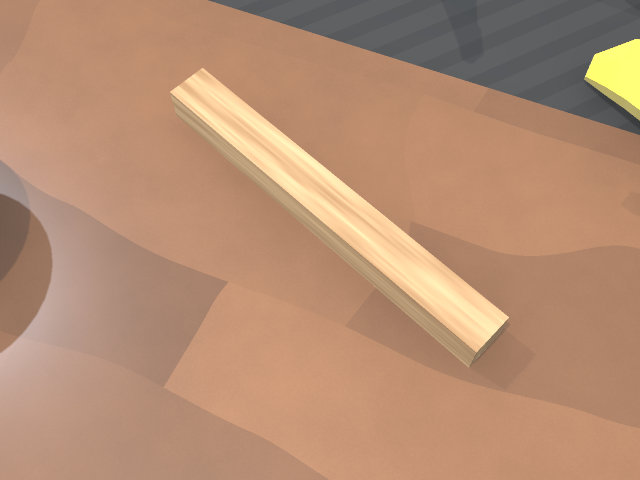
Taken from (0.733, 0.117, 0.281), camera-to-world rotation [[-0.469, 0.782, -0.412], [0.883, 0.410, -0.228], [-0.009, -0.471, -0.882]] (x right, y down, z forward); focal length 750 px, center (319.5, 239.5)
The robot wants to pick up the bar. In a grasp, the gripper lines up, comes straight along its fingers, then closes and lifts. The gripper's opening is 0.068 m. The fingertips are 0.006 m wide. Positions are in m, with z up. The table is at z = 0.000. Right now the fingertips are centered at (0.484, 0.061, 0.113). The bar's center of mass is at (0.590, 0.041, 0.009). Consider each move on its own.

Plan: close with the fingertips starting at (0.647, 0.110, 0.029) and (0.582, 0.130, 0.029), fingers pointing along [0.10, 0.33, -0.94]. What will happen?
The fingers miss it, and close on air.

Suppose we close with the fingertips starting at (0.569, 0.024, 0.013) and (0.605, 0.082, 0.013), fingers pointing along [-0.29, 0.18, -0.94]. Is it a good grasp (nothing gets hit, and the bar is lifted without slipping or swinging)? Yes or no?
No

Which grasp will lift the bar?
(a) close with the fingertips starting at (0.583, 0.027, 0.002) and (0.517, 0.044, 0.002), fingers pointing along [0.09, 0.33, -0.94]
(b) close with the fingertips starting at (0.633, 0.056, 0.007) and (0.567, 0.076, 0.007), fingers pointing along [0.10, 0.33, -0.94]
(b)

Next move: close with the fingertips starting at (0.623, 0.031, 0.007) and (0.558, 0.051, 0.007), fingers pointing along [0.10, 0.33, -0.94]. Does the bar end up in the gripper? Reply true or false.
true

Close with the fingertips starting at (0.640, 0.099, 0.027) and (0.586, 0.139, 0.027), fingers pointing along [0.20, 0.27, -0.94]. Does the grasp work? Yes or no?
No
